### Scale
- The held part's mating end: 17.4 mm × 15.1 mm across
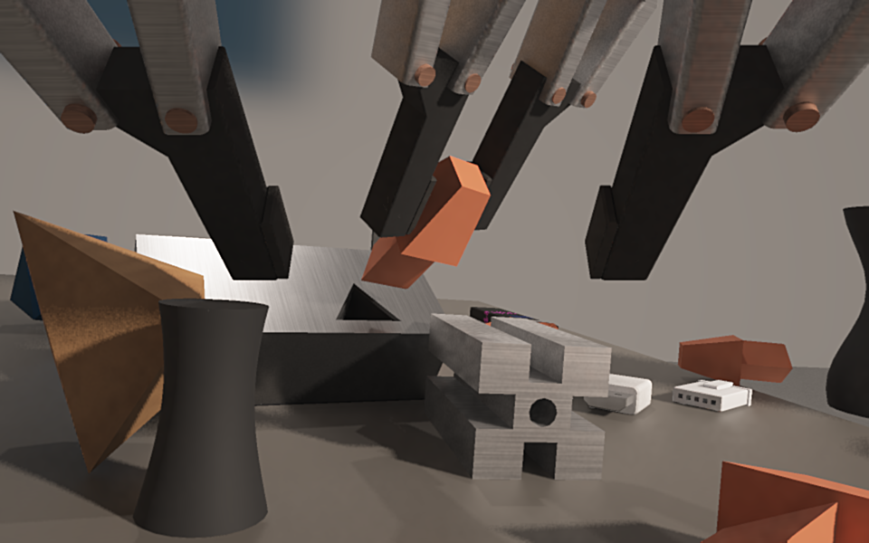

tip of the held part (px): [379, 272]

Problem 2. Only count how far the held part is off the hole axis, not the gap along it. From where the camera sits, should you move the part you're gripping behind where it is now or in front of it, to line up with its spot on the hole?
In front

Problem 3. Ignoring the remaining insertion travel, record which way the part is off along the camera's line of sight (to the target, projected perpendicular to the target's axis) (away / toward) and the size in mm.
Away, 4.9 mm
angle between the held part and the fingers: 17°
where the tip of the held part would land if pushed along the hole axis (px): [370, 299]

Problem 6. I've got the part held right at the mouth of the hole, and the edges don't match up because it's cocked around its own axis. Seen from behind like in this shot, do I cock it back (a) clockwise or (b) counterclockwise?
a

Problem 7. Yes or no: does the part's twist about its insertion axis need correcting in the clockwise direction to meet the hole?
Yes
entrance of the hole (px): [363, 307]

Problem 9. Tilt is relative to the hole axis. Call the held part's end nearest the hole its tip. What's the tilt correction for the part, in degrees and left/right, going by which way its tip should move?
19° right

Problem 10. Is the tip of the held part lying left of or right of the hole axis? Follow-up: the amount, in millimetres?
right, 1.2 mm

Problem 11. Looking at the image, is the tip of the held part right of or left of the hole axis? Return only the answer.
right
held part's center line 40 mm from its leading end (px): [461, 185]

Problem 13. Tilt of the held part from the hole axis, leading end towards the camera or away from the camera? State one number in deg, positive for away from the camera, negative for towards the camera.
7

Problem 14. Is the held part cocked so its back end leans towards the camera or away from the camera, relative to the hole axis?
towards
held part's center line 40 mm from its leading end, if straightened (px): [419, 155]
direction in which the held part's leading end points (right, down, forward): [-0.59, 0.59, 0.55]
